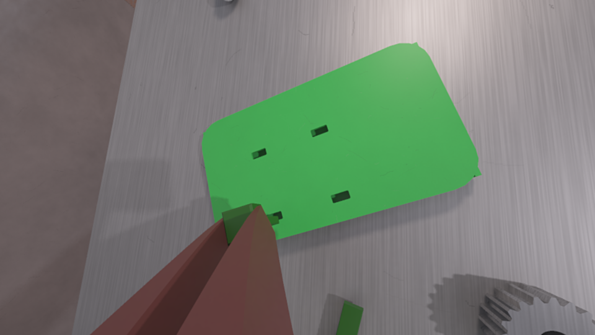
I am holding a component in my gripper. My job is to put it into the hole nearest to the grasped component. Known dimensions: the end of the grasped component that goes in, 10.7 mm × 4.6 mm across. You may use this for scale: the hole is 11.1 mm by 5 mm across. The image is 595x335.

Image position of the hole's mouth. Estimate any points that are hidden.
(274, 217)
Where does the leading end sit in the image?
(270, 222)
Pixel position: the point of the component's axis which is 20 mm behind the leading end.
(257, 223)
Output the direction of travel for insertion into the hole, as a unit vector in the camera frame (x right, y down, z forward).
[0.29, 0.17, 0.94]
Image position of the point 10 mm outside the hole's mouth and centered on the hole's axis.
(267, 217)
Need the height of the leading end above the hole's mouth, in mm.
8
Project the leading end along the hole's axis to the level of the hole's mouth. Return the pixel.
(275, 221)
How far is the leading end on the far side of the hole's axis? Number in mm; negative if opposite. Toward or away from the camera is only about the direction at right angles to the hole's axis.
0
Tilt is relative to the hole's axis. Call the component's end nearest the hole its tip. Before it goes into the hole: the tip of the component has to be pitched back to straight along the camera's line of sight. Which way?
Toward the lens
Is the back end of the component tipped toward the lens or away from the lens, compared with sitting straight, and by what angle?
Toward the lens, 4°
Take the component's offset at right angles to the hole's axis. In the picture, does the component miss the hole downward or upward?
It misses downward in the picture.
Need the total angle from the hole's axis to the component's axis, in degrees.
4
